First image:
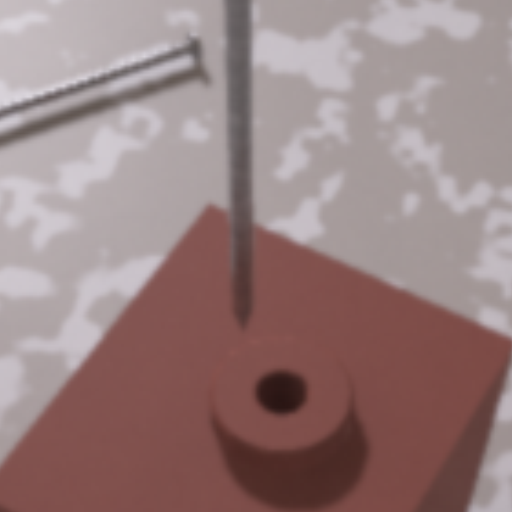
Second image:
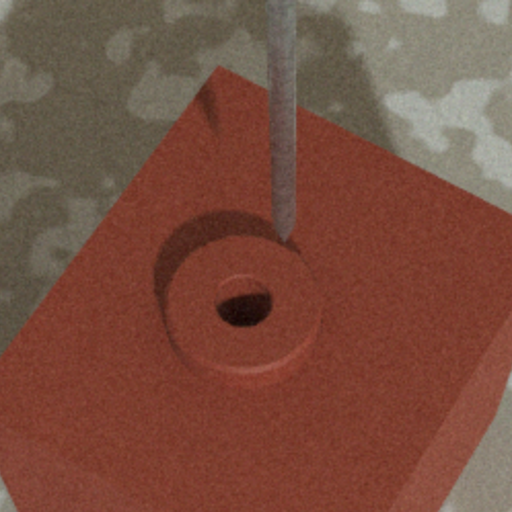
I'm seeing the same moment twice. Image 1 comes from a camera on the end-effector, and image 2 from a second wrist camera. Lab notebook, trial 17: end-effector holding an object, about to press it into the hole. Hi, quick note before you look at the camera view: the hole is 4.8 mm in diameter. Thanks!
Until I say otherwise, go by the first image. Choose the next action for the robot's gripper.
Swing the object's tail end 2° toward the viewer, pivoting on its tip. Move the object 3.4 mm to the right. Then slide it straight in.
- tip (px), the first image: (242, 329)
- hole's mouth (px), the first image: (281, 392)
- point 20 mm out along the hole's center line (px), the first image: (283, 239)
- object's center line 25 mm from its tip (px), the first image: (239, 81)
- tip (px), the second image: (284, 240)
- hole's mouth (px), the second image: (243, 300)
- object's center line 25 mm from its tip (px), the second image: (281, 20)
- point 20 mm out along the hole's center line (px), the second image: (236, 151)
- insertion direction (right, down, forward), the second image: [-0.04, 0.31, 0.95]
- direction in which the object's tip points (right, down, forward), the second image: [-0.03, 0.27, 0.96]
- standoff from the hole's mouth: 9.1 mm
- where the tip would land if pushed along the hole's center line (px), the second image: (283, 301)
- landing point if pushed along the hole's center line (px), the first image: (245, 392)
